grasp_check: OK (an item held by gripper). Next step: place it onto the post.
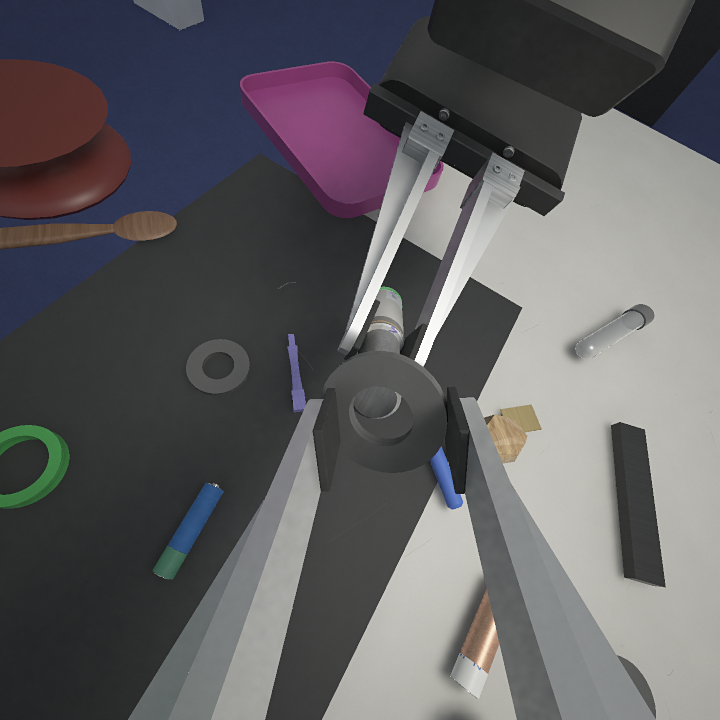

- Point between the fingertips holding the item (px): [391, 415]
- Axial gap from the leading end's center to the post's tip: 6 mm
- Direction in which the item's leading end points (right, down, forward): [0.30, -0.33, 0.89]
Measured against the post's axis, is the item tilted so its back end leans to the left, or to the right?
Left
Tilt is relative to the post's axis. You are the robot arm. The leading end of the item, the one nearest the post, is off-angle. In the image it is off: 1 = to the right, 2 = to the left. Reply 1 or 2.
1
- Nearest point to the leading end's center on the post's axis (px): [373, 409]
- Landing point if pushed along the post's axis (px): [384, 399]
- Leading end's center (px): [383, 410]
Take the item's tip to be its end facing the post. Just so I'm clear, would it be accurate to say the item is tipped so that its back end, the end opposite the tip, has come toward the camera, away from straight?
Yes
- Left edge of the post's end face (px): [352, 397]
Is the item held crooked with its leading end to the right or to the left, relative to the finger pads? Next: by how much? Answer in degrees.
12.5 deg right
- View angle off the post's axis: 30.4 deg
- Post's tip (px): [374, 398]
